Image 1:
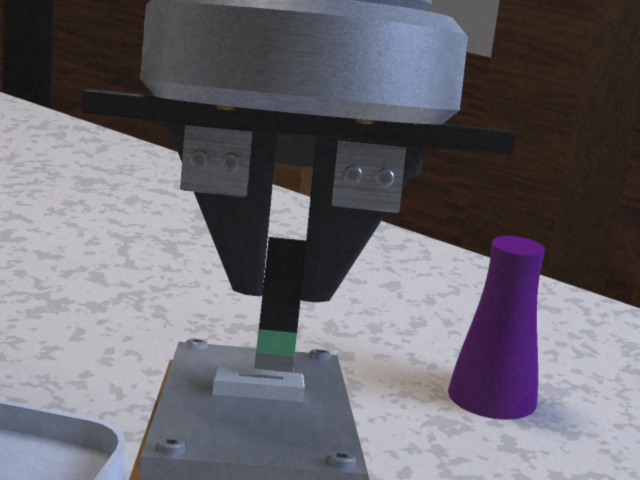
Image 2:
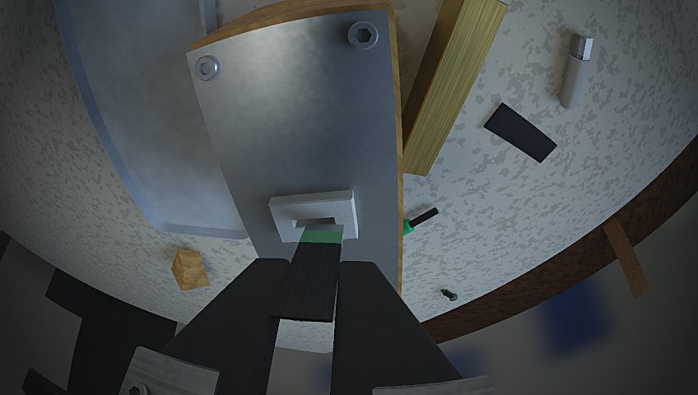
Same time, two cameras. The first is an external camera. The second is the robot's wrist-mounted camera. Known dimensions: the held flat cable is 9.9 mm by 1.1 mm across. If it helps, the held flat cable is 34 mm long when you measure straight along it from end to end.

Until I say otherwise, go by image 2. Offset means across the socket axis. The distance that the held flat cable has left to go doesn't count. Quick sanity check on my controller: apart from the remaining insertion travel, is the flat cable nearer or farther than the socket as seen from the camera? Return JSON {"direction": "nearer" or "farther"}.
{"direction": "nearer"}

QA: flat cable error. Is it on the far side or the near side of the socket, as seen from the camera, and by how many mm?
Near side, 1.2 mm

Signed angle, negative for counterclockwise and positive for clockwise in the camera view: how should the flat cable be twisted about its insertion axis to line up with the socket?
-7°

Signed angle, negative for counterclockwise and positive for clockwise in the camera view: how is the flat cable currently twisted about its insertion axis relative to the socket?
7°

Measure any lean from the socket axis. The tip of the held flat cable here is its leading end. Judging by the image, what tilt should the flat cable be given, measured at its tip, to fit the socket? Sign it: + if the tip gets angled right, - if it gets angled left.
-4°

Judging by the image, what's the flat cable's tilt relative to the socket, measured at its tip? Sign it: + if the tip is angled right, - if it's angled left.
4°

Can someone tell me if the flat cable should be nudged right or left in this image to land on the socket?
It should be nudged left.

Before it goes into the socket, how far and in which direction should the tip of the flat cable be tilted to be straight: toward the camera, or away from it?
15° toward the camera

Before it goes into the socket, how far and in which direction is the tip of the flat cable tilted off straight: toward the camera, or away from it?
15° away from the camera
